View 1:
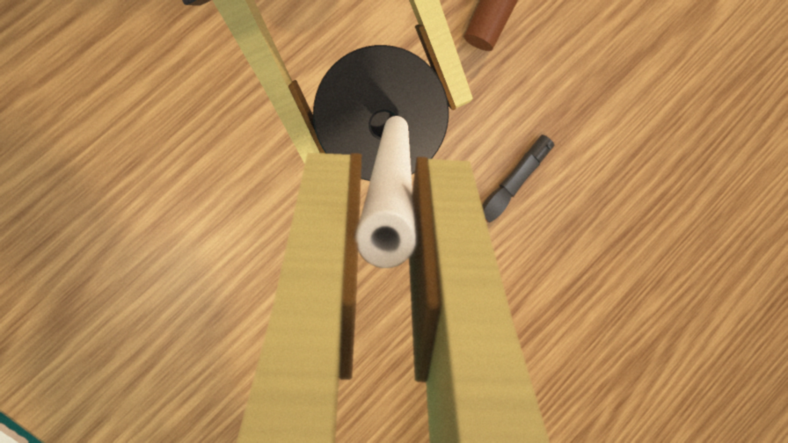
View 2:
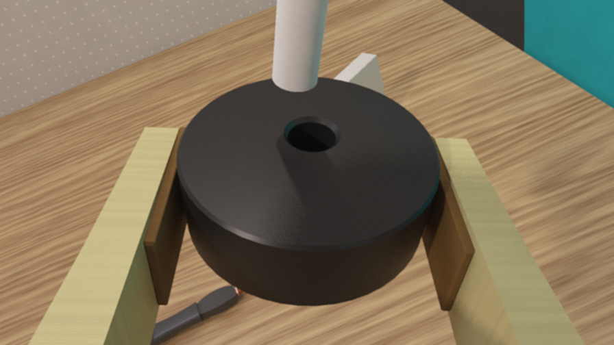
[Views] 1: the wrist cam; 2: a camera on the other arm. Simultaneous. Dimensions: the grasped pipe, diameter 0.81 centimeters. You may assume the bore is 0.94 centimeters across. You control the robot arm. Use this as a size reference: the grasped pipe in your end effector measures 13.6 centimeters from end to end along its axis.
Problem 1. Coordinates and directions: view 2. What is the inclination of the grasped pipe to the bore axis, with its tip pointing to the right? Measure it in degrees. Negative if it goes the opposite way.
-3.3
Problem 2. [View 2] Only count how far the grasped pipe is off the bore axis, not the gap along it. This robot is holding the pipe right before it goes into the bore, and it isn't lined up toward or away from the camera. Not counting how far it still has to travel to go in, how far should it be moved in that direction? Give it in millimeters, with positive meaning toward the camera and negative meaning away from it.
+1 mm
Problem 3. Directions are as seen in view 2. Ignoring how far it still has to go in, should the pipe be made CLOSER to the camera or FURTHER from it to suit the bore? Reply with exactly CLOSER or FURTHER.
CLOSER
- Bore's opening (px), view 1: x=383, y=125
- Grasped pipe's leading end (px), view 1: x=396, y=128
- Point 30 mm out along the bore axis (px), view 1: x=386, y=135
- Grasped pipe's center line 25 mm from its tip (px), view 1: x=395, y=137
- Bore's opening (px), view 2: x=312, y=133
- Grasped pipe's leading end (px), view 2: x=294, y=78
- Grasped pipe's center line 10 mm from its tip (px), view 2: x=300, y=27
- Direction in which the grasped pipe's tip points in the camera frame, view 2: [-0.10, 0.71, 0.70]
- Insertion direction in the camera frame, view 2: [-0.04, 0.73, 0.68]
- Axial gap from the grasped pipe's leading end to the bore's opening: 0.011 m
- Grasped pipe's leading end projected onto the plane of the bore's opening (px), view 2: x=293, y=128
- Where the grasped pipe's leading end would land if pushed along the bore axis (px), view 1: x=394, y=124
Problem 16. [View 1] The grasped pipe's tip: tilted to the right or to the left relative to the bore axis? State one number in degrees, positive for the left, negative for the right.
-3.6
